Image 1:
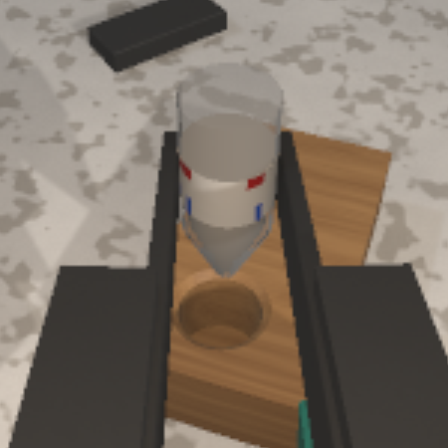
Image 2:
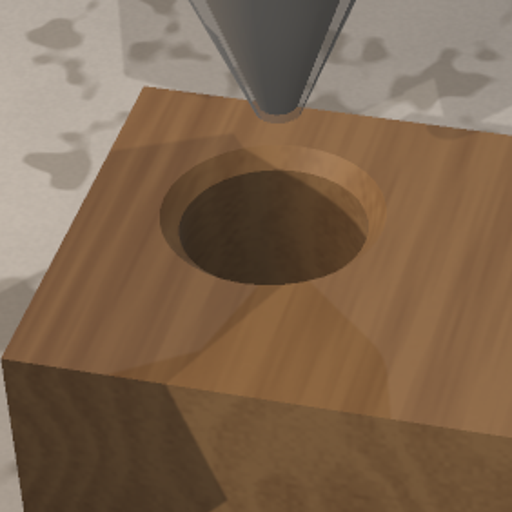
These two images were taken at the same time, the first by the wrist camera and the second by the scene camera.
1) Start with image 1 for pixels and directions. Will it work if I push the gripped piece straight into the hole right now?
No. Shift the gripped piece 1.0 mm left and 1.0 mm towards the camera. Then push it straight in.
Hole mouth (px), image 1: (220, 307)
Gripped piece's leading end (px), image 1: (225, 269)
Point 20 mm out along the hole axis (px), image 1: (221, 254)
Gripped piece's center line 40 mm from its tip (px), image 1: (228, 136)
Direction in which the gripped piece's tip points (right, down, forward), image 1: [0.00, 0.80, 0.60]
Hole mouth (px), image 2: (273, 212)
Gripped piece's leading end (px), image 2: (278, 109)
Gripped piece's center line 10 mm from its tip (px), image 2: (274, 24)
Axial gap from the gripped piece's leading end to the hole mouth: 13.6 mm
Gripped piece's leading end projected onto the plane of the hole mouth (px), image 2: (283, 218)
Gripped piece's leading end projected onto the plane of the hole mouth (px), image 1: (224, 304)
